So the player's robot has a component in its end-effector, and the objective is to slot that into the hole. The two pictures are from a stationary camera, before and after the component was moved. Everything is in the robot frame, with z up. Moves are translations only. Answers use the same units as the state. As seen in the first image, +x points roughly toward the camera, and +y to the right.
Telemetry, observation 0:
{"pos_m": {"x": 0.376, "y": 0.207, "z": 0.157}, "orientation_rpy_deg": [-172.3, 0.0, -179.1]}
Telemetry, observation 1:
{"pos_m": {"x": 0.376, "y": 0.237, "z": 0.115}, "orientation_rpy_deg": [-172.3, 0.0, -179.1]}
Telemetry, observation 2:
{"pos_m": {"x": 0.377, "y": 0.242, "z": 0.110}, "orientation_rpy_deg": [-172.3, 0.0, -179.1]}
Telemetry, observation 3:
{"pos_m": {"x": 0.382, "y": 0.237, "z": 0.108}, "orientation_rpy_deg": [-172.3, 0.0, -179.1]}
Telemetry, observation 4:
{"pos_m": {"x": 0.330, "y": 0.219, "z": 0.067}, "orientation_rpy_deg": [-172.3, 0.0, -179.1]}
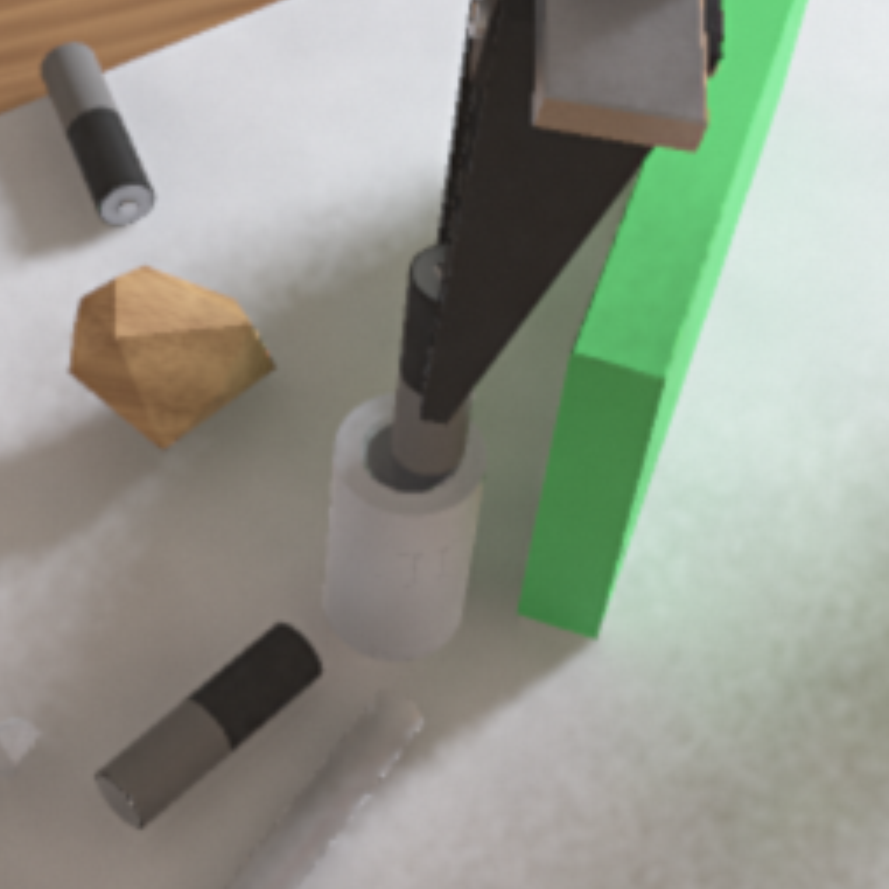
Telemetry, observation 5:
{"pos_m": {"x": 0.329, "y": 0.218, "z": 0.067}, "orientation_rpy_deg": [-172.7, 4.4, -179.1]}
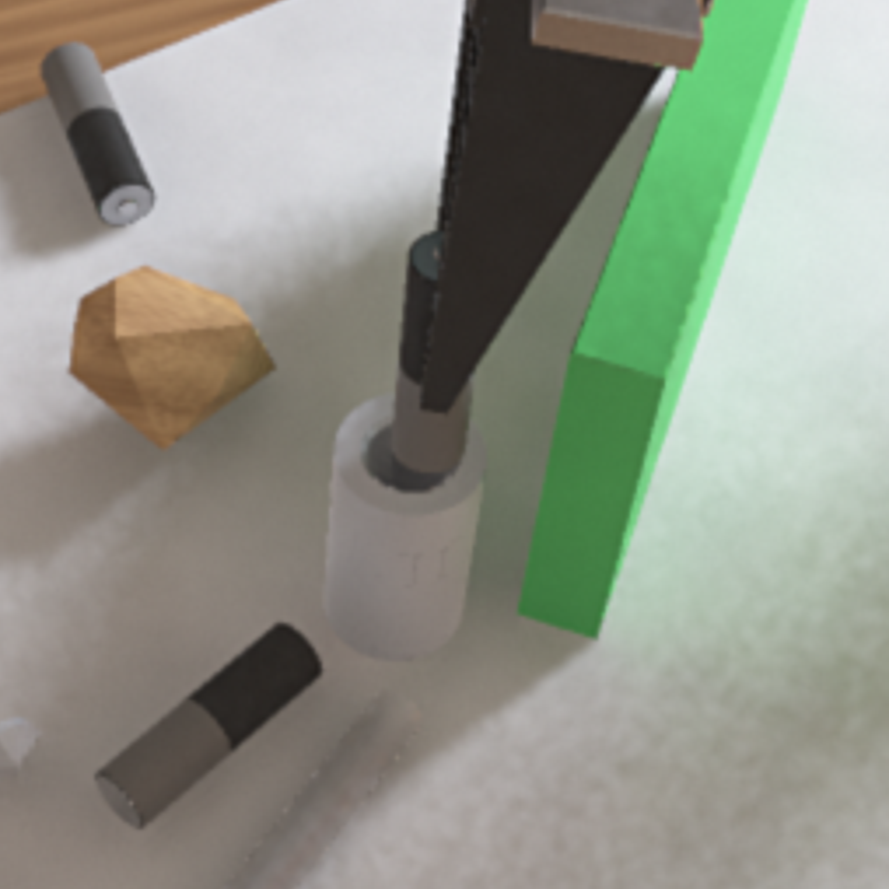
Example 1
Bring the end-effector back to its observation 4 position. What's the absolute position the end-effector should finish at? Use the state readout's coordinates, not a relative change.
{"x": 0.330, "y": 0.219, "z": 0.067}
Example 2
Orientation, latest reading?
[-172.7, 4.4, -179.1]
